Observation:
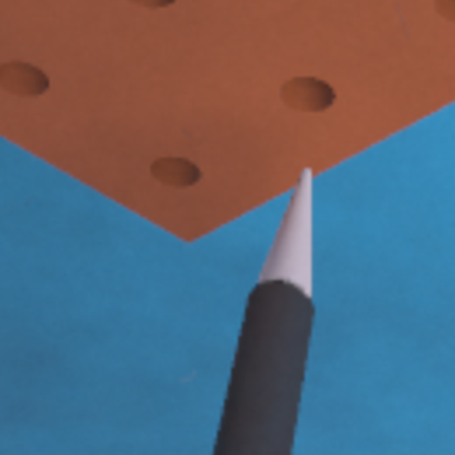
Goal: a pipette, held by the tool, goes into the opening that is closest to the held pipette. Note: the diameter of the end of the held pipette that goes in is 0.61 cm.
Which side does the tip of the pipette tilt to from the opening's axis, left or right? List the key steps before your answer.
Tip at (306, 172)
20 mm back along its center line: (275, 333)
If it were straight, that would be at (291, 352)
The difference has a component of 17.3 px left
At about 9.88 px/mm, that's 17.3 / 9.88 = 1.8 mm
Its back end leans asin(1.8 / 20) = 5° that way, so its tip points right
=> Right
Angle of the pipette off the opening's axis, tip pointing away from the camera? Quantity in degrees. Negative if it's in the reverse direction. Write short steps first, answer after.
Tip at (306, 172)
20 mm back along its center line: (275, 333)
If it were straight, that would be at (291, 352)
The difference has a component of 14.5 px closer to the camera
At about 4.86 px/mm, that's 14.5 / 4.86 = 3.0 mm
Its back end leans asin(3.0 / 20) = 9° that way, so its tip points farther from the camera
=> 9
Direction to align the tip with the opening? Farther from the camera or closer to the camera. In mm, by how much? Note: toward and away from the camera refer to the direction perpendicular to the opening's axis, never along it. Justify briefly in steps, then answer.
Tip at (306, 172), opening at (307, 94)
Gap along the axis ≈ 10.4 mm
Pushed straight in, it lands at (313, 96)
Its miss has a component of 1.6 px farther from the camera
Scale that way ≈ 4.96 px/mm
Offset = 1.6 / 4.96 = 0.3 mm
=> 0.3 mm closer
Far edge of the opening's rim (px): (305, 111)
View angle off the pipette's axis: 49°
